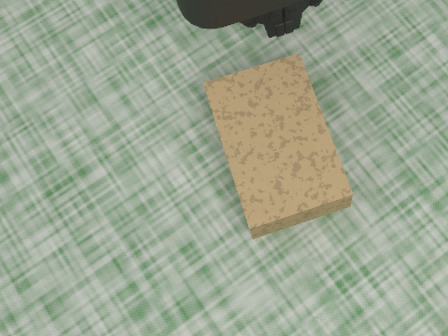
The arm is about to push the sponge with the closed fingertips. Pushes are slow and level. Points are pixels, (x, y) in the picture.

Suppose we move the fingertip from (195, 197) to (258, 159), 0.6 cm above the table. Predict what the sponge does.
It slides along with almost no turn.
